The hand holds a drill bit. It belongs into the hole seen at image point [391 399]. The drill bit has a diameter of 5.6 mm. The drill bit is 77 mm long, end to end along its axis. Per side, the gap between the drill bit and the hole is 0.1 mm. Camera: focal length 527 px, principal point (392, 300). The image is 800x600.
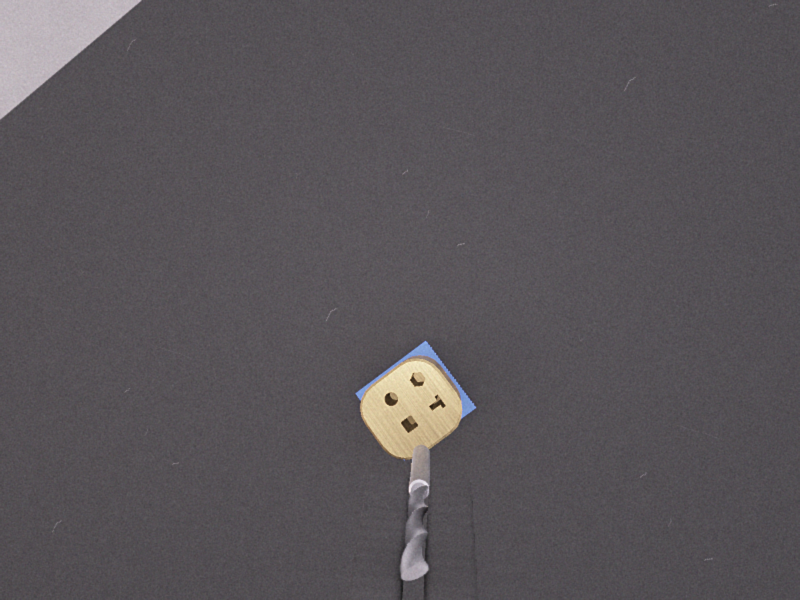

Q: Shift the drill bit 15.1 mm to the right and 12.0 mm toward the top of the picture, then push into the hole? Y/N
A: No. That move goes the wrong way. Tilt the drill bit's rear end 2.5° to the left and 3.5° toward the top of the picture, pivoting on its leading end. Shift the drill bit 15.1 mm to the left and 12.0 mm toward the top of the picture. Then slide it straight in.
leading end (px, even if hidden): (421, 452)
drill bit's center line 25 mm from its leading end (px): (419, 478)
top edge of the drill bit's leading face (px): (421, 445)
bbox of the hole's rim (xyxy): [384, 392, 398, 406]
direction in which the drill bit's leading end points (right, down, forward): [0.07, -0.01, 1.00]
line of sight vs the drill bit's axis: 16.9°
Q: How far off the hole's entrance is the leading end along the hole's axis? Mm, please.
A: Hard to tell from nearly end-on: roughly 21 to 44 mm. A side view would help.
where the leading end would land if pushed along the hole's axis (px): (427, 428)
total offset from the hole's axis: 19.3 mm
